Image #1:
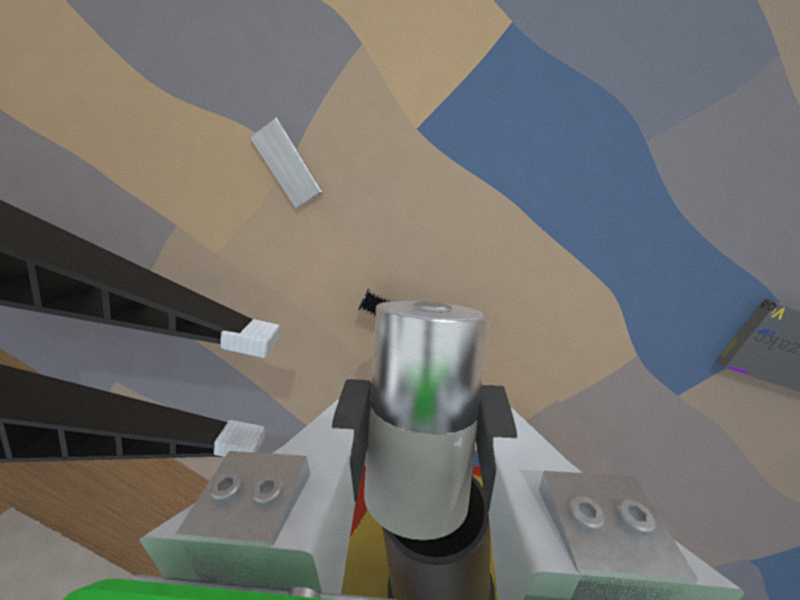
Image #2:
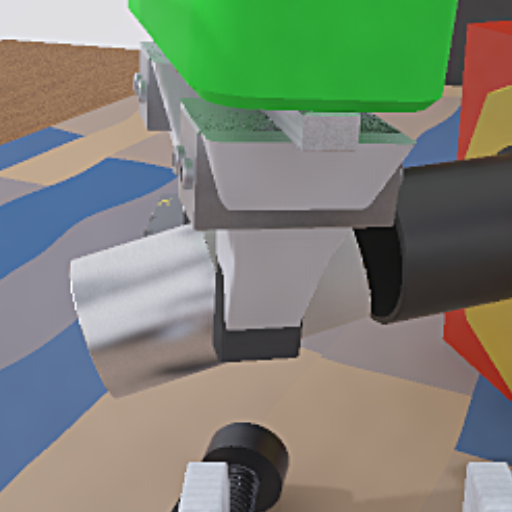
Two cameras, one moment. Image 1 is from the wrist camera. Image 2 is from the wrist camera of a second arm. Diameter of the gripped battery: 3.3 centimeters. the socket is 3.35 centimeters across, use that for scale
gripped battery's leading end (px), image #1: (415, 495)
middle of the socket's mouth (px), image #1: (434, 503)
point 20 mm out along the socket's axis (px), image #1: (430, 458)
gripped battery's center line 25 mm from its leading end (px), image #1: (422, 422)
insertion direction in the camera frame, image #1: [0.09, 0.94, 0.34]
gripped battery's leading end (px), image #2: (347, 248)
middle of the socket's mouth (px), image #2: (370, 250)
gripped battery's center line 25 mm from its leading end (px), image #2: (245, 281)
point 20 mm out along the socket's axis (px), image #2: (293, 263)
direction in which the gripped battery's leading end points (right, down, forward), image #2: [0.95, -0.30, 0.08]
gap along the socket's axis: 8.6 mm
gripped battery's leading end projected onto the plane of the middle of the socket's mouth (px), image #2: (380, 243)
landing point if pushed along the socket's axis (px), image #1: (417, 514)

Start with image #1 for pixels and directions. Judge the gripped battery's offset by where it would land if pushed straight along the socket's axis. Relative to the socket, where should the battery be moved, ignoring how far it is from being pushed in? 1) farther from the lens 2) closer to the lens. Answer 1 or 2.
1

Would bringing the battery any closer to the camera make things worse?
Yes

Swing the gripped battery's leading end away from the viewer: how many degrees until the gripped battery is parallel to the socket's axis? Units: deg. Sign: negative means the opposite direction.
12

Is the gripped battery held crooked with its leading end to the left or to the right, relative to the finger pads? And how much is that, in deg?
4 degrees left

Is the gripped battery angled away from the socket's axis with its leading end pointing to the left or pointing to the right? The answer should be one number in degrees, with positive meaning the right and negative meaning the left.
-9
